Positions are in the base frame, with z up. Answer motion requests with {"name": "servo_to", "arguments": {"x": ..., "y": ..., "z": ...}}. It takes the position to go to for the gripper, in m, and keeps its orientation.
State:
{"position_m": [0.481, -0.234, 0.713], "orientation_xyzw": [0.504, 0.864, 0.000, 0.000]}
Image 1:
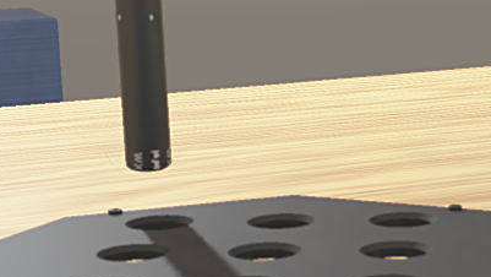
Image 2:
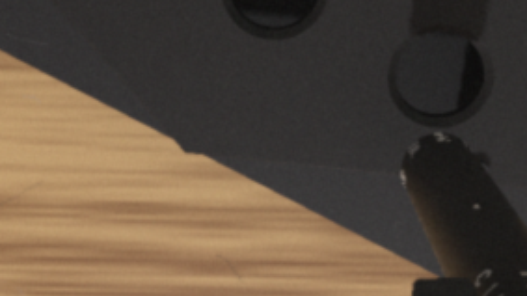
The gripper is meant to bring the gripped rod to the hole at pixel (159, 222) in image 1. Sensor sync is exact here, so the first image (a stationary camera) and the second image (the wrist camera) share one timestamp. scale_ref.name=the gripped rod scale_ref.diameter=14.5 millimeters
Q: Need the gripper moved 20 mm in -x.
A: {"name": "servo_to", "arguments": {"x": 0.461, "y": -0.234, "z": 0.713}}
